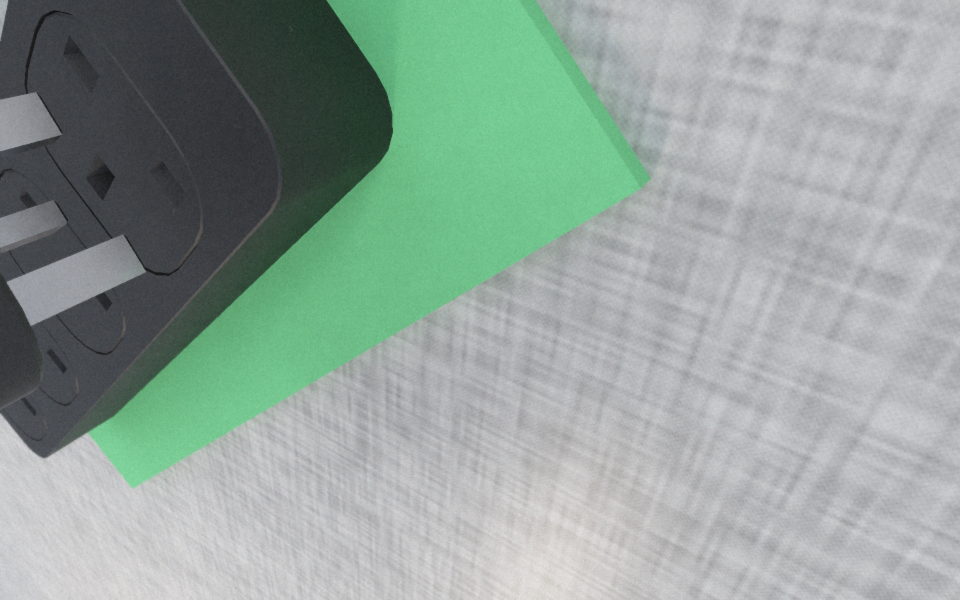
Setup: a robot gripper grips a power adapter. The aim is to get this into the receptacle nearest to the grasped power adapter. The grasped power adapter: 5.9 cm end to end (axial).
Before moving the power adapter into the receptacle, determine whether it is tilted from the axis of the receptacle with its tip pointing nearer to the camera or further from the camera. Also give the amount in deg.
1° nearer

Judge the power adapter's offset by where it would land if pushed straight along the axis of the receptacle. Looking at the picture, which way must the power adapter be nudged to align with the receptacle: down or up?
Up

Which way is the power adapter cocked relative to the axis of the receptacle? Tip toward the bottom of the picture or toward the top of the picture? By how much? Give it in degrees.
0°

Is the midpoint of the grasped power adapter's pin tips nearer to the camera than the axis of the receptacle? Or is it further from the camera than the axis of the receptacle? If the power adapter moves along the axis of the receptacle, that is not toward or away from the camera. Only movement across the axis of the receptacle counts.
nearer

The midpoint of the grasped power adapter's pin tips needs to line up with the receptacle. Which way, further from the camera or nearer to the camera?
further

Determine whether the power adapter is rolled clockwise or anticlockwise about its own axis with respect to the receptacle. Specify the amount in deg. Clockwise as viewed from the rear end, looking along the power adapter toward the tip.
13° clockwise

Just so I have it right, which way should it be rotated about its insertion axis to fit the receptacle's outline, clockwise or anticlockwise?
Anticlockwise
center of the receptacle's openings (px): [110, 155]
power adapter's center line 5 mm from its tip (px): [38, 216]
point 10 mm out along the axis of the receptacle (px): [49, 173]
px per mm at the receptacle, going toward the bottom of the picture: 6.5
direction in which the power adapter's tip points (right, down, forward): [0.53, -0.45, 0.72]
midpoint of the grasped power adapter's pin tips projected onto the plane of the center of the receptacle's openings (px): [130, 184]
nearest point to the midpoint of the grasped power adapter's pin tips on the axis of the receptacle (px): [48, 174]
